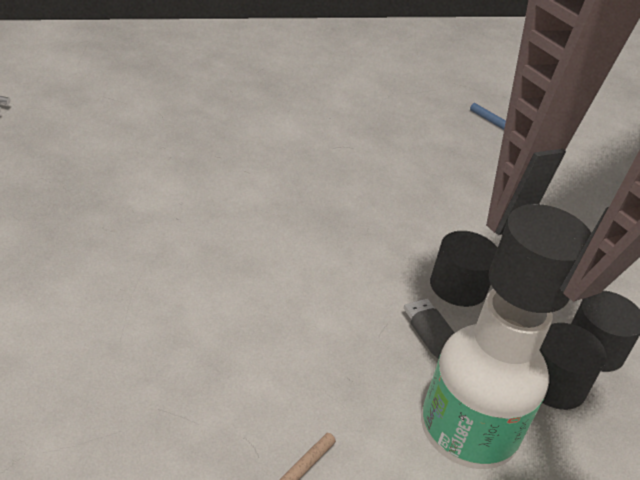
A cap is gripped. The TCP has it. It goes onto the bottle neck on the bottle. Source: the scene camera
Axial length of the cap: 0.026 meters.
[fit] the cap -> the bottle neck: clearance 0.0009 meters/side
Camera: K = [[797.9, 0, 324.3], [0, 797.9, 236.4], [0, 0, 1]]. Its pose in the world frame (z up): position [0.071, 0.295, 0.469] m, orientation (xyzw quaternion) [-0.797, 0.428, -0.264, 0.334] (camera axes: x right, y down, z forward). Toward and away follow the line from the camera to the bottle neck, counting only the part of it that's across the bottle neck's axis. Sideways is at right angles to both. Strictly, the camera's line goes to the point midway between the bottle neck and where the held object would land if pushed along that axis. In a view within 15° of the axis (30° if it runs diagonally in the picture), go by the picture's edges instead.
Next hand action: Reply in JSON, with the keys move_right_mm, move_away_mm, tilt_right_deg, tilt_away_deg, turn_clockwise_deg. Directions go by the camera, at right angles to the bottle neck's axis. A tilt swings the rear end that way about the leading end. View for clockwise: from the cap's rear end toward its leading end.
{"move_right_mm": 0.1, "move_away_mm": 0.0, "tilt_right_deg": 0, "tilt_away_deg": 0, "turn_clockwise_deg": 0}
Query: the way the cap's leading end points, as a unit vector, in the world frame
[0.00, 0.00, -1.00]
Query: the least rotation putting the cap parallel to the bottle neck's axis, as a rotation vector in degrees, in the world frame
[0, 0, 0]
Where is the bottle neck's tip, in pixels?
(519, 307)
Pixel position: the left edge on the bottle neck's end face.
(488, 294)
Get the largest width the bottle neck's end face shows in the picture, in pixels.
67 px
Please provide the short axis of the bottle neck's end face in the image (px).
42 px
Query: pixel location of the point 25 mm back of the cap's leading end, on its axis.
(549, 234)
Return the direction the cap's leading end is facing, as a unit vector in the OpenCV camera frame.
[-0.14, 0.76, 0.64]
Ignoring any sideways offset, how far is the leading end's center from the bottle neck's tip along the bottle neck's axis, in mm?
12.8 mm
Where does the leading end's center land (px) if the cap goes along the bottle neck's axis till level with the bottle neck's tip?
(519, 307)
